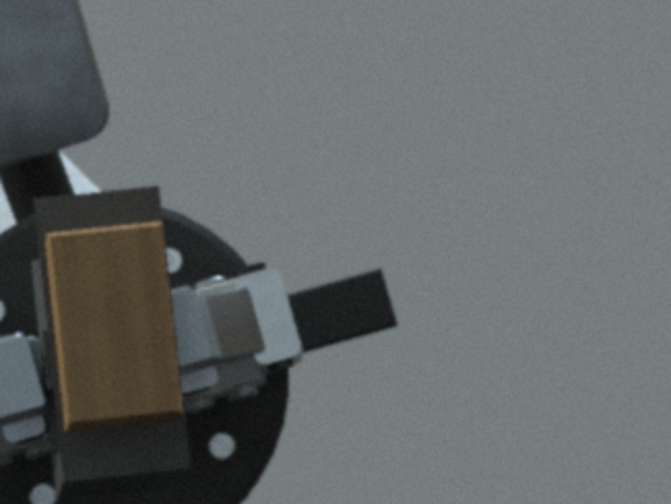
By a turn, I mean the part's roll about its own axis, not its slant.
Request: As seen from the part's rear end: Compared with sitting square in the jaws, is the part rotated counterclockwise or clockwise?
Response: Counterclockwise
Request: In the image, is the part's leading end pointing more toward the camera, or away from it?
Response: Toward
